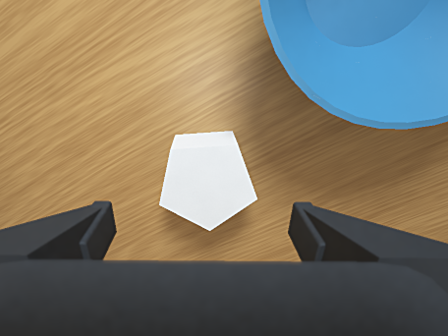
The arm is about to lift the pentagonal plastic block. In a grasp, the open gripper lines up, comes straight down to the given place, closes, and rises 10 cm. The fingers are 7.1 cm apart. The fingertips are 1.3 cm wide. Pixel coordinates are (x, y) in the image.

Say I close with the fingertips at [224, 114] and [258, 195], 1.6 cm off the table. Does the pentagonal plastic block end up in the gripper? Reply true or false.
true
